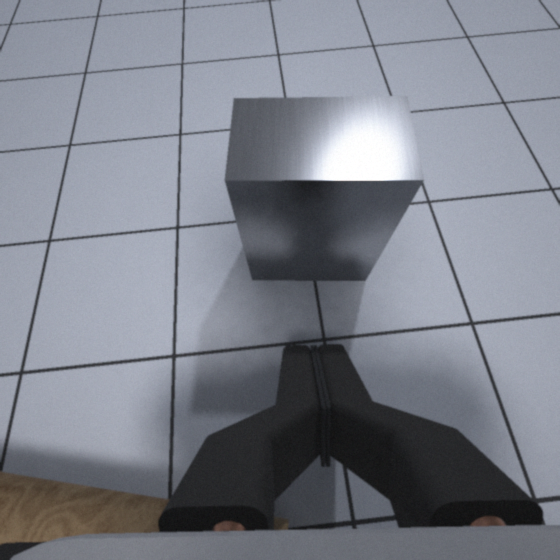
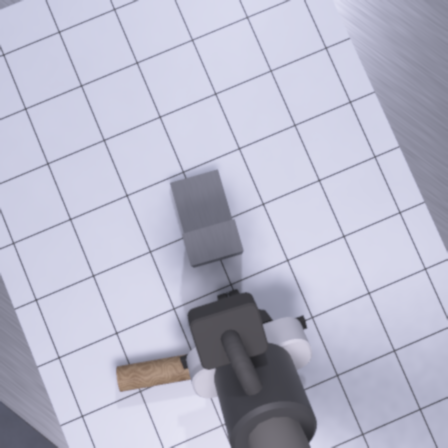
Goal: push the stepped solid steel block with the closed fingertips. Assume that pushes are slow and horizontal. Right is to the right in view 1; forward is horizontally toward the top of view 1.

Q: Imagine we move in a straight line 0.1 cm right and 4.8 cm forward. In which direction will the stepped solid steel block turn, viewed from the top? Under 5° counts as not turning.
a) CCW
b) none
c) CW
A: b

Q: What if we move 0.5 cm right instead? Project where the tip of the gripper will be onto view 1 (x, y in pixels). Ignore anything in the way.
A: (327, 368)
